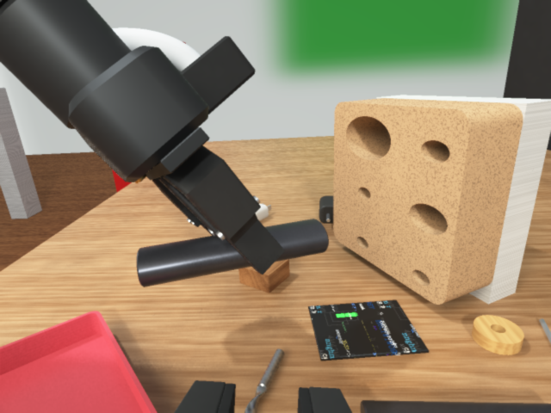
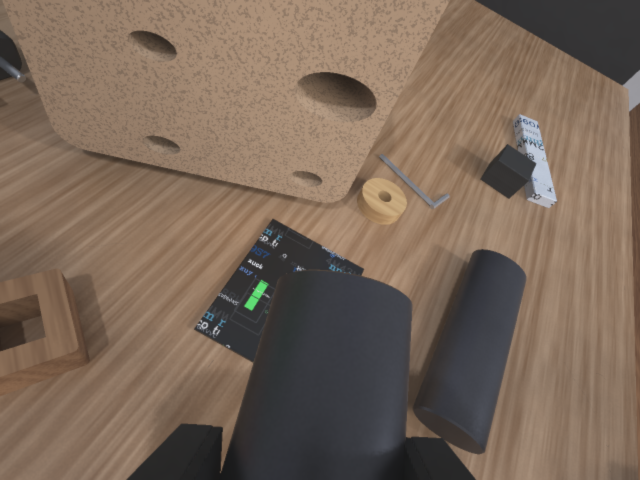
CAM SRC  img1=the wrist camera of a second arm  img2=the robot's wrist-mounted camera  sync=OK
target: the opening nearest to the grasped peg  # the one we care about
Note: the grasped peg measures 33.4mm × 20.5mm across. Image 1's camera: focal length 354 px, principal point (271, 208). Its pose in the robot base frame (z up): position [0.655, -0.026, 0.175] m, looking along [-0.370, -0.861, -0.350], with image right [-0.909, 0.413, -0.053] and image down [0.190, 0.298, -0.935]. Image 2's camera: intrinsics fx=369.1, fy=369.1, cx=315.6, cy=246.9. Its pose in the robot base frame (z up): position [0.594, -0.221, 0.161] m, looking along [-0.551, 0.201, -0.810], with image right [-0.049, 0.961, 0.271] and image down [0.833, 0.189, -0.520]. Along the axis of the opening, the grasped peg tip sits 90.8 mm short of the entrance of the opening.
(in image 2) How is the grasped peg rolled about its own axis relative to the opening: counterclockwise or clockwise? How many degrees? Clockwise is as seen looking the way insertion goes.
Counterclockwise, 15°
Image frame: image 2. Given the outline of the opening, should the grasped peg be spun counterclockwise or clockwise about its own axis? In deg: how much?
Clockwise, 15°
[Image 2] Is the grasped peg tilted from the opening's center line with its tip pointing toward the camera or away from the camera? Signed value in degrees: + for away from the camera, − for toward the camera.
2
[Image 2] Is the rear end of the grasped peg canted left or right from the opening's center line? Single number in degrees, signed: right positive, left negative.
-8
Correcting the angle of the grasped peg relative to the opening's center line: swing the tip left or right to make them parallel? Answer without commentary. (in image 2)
Left
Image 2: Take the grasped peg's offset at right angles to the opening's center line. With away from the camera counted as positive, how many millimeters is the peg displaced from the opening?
-8.6 mm
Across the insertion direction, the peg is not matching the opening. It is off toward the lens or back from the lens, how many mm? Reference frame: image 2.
Toward the lens, 8.6 mm.
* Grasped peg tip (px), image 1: (318, 235)
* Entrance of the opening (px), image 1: (427, 218)
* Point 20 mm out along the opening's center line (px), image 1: (405, 224)
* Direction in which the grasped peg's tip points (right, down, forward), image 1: [0.96, -0.15, 0.24]
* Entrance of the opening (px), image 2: (336, 98)
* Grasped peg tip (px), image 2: (343, 292)
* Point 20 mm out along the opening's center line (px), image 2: (335, 131)
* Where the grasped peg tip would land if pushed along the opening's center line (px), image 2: (345, 78)
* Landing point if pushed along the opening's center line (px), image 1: (429, 207)
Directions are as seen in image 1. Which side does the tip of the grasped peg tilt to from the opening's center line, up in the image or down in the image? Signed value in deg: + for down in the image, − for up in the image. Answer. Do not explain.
4
